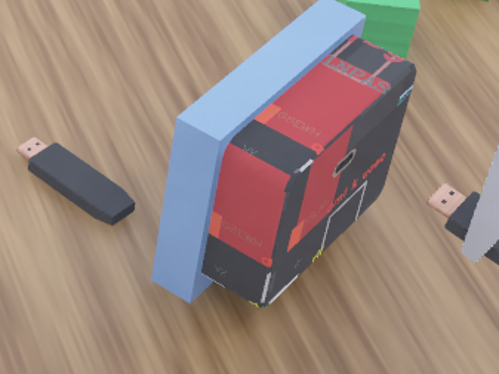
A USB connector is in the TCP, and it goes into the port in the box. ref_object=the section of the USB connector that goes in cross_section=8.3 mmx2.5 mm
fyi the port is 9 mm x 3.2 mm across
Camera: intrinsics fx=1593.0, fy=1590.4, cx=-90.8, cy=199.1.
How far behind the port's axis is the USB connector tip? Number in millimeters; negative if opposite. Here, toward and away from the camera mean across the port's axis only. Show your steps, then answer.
Tip at (435, 192), port at (344, 162)
Gap along the axis ≈ 25.5 mm
Pushed straight in, it lands at (347, 146)
Its miss has a component of 5.0 px toward the viewer
Scale that way ≈ 1.12 px/mm
Offset = 5.0 / 1.12 = 4.5 mm
Answer: -4.5
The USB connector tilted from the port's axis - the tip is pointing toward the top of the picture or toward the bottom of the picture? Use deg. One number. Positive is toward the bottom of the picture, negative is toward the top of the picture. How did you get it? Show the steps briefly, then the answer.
Tip at (435, 192)
10 mm back along its center line: (468, 215)
If it were straight, that would be at (471, 211)
The difference has a component of 4.8 px toward the bottom of the picture
At about 4.04 px/mm, that's 4.8 / 4.04 = 1.2 mm
Its rear end leans asin(1.2 / 10) = 7° that way, so its tip points toward the top of the picture
Answer: -7
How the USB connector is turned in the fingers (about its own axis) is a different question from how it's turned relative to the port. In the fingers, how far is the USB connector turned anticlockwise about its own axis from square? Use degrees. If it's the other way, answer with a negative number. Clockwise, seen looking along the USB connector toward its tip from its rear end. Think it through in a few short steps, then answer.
Across its tip, its midline runs from (426, 202) to (443, 183)
Square in the fingers, that would run from (427, 200) to (443, 184)
So it's rolled about 6° anticlockwise
Answer: +6
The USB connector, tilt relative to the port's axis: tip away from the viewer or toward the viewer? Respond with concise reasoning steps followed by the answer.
Tip at (435, 192)
10 mm back along its center line: (468, 215)
If it were straight, that would be at (471, 211)
The difference has a component of 0.9 px away from the viewer
At about 0.88 px/mm, that's 0.9 / 0.88 = 1.0 mm
Its rear end leans asin(1.0 / 10) = 6° that way, so its tip points toward the viewer
Answer: Toward
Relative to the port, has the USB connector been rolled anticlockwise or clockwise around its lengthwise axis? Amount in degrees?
6° anticlockwise
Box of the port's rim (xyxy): [334, 152, 353, 173]
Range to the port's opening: 43.6 cm
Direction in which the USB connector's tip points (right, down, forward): [-0.73, -0.58, 0.37]
